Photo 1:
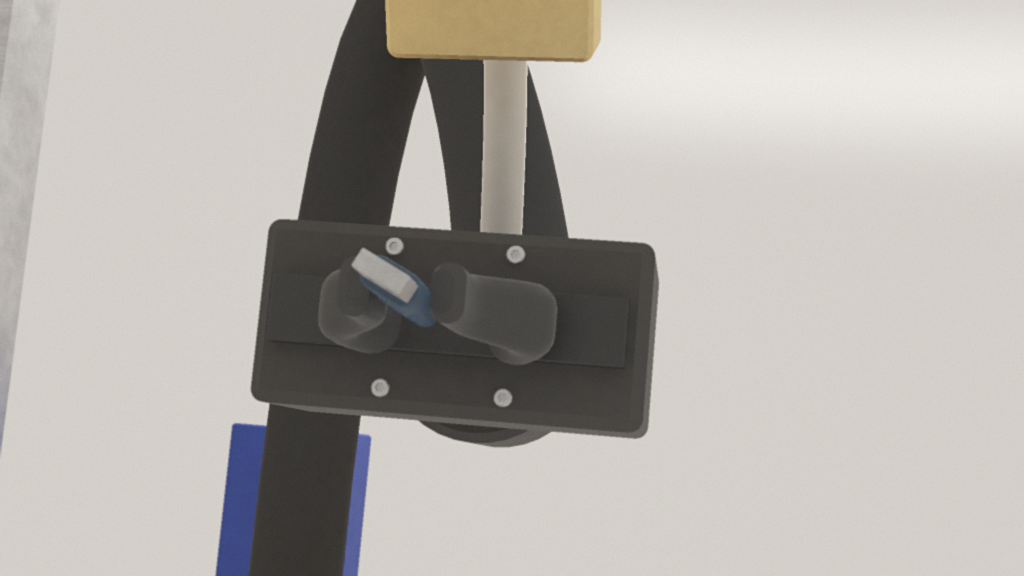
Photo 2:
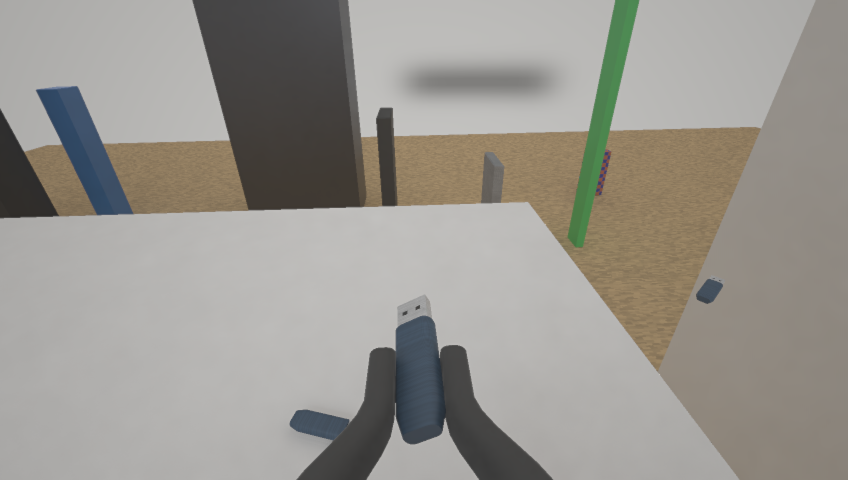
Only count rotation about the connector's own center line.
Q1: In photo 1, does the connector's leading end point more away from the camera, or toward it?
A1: Toward
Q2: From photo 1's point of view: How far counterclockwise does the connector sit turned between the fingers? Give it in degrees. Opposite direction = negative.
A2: -27
